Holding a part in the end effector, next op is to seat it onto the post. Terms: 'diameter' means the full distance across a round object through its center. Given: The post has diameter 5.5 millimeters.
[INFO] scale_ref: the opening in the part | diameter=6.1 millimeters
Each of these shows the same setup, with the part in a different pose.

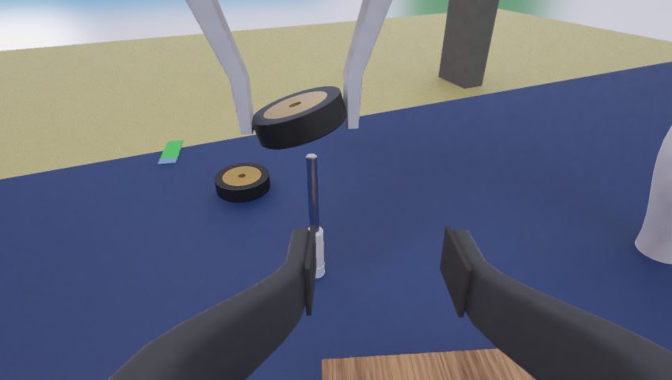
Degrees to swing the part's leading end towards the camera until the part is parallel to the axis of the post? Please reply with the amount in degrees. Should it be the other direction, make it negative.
-5
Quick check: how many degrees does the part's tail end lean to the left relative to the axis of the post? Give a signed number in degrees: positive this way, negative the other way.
16
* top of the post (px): [311, 155]
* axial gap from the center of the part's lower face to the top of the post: 16 mm

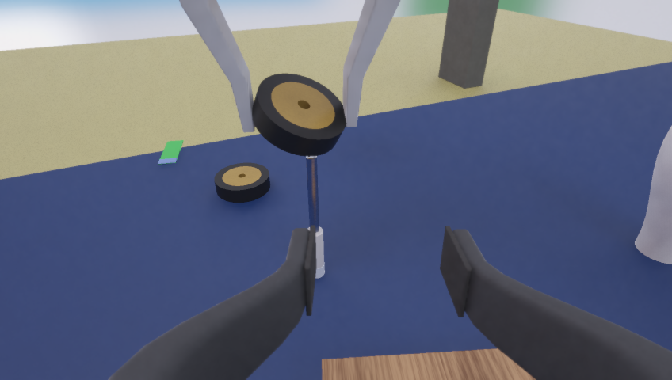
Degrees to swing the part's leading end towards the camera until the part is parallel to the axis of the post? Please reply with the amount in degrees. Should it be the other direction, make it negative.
20
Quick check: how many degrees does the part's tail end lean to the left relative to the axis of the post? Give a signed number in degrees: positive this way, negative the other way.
-21
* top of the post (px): [311, 155]
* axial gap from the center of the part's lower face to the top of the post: 16 mm

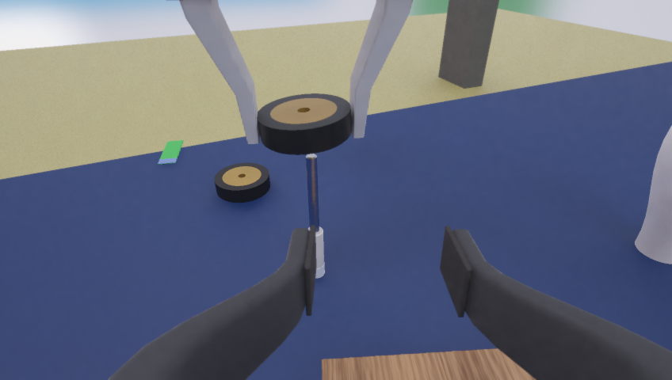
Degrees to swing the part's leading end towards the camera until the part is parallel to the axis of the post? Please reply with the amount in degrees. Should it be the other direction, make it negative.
0
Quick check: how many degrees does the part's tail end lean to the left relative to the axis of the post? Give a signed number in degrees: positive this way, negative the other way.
4
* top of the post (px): [311, 155]
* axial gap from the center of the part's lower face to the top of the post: 13 mm

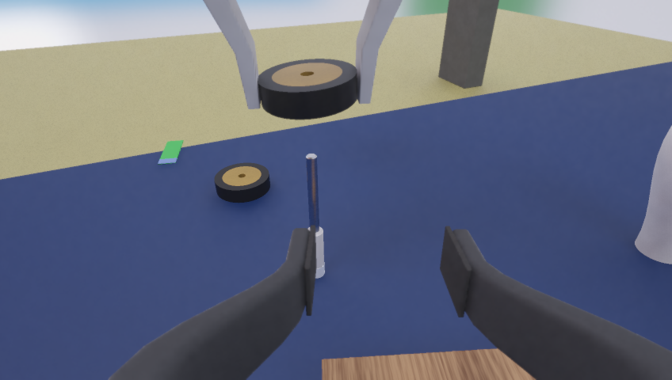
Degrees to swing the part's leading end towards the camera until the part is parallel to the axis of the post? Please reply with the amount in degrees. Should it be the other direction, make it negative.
2
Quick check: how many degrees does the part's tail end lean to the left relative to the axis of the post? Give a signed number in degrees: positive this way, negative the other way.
4
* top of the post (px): [311, 155]
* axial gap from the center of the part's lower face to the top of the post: 30 mm

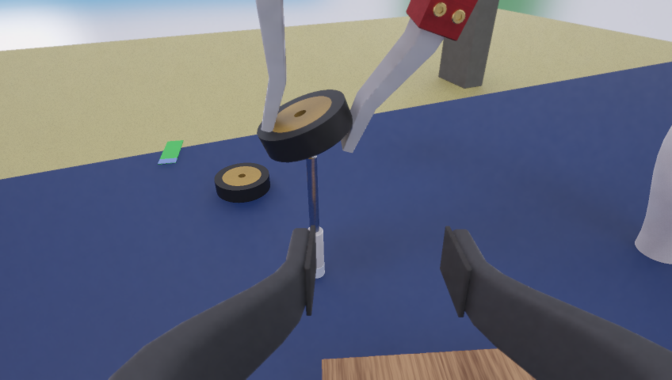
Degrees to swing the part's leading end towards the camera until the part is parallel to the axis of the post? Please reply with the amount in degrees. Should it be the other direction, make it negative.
1
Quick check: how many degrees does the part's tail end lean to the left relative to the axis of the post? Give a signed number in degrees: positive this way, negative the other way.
20
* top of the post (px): [311, 155]
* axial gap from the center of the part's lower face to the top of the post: 13 mm

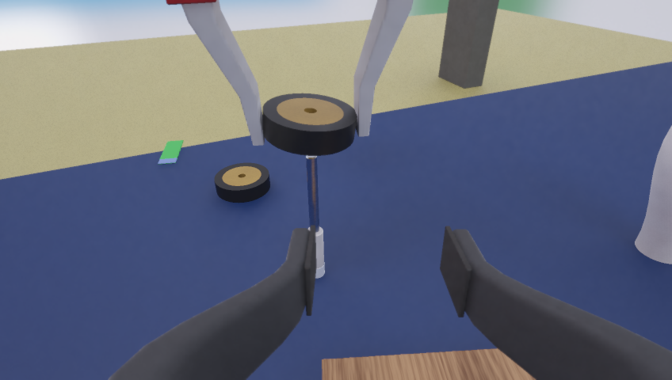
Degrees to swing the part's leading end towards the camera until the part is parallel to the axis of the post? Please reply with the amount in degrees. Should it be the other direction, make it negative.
2
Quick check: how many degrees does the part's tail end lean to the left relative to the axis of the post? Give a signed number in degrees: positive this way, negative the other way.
-6
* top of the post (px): [311, 155]
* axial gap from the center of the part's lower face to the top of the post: 13 mm

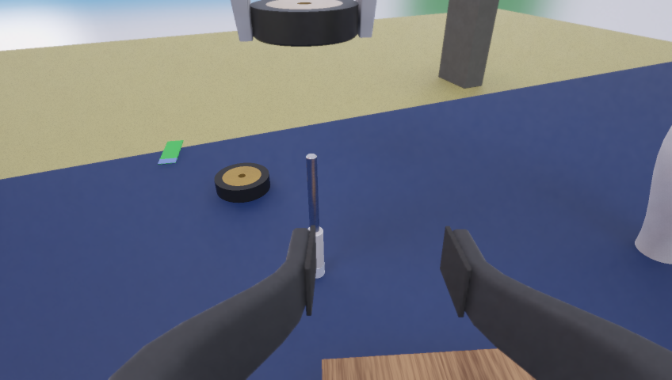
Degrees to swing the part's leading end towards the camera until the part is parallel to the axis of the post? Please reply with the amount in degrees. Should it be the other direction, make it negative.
0
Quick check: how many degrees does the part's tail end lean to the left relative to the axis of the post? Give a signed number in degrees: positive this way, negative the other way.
0
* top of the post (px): [311, 155]
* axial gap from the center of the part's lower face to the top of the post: 57 mm

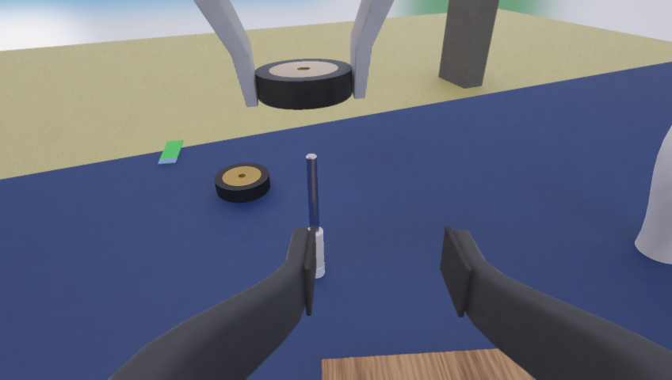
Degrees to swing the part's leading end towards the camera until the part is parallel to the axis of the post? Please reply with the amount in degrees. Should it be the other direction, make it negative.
-3
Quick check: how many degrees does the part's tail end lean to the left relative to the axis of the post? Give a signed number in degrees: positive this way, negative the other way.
1
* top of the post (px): [311, 155]
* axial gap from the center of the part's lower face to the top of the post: 30 mm
